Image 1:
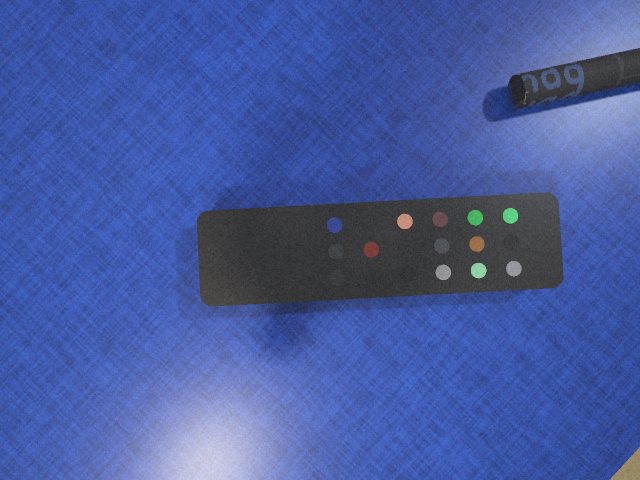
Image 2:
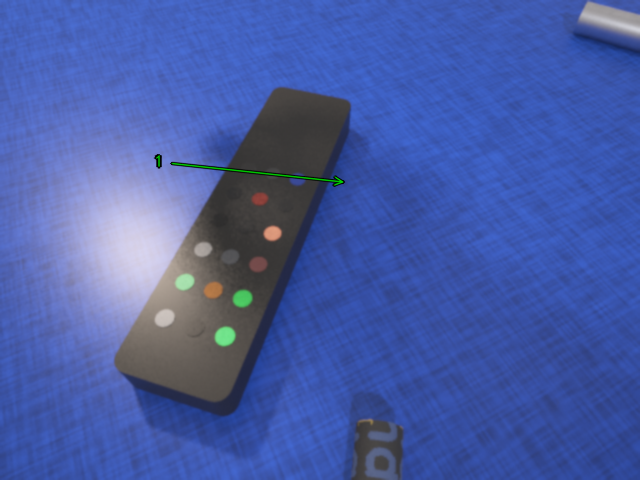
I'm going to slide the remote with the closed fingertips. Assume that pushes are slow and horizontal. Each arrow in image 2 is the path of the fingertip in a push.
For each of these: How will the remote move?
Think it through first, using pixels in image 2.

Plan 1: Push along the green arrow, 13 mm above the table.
Center of mass: (258, 218)
Path: (171, 163) to (342, 181)
Looking along the push, its line passes 24 mm left of the center of mass.
Pushing on the left turns it clockwise.
Answer: It slides, and turns clockwise by about 40° (seen from above).
